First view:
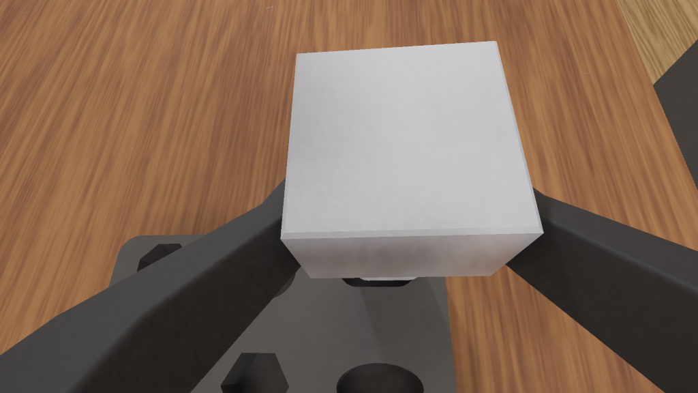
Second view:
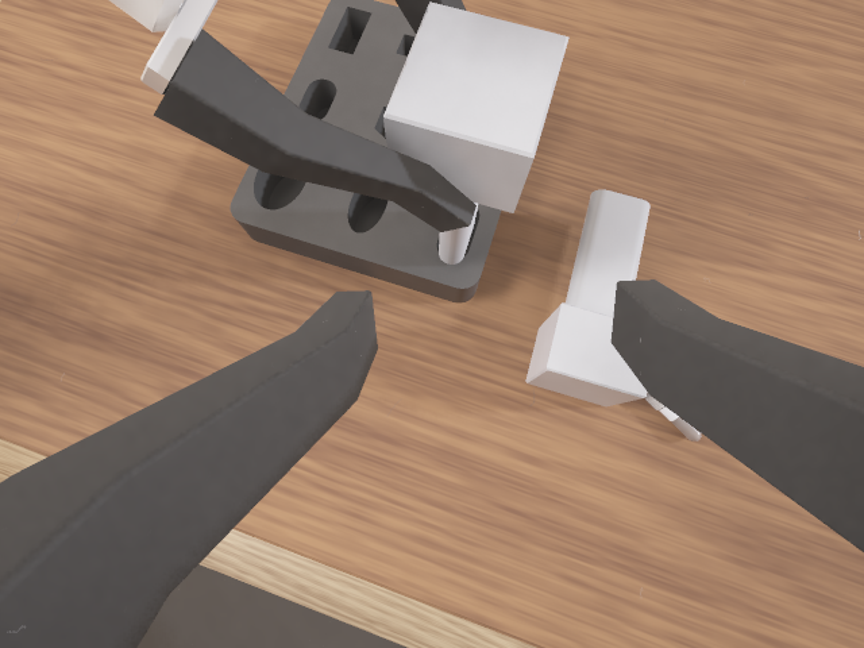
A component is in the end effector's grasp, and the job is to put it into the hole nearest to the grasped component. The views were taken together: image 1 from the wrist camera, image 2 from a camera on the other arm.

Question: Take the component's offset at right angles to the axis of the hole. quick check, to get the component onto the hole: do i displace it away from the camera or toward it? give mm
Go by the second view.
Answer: away from the camera, 6 mm
